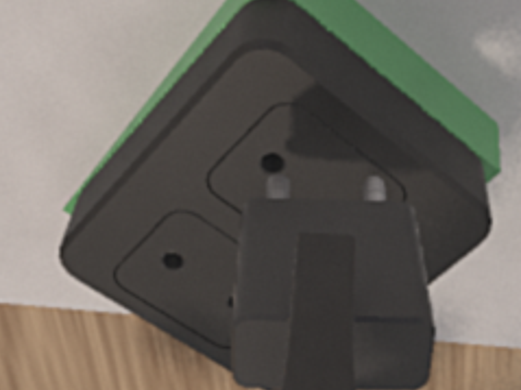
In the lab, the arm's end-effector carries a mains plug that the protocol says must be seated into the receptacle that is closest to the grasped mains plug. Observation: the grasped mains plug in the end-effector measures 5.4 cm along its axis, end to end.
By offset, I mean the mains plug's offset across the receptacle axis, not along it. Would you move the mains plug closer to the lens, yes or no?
No
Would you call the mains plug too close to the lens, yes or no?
Yes
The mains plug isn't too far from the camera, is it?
No, it isn't.
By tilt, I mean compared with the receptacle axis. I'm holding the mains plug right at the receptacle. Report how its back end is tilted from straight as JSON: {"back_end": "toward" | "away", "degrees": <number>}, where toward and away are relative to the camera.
{"back_end": "toward", "degrees": 5}
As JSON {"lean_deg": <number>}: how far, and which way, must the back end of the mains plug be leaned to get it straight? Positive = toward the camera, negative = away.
{"lean_deg": -5}
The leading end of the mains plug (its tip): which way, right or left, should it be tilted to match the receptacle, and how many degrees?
Right, 2°
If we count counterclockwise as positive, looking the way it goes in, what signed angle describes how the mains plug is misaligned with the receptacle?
39°
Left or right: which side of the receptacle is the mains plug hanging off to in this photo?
right
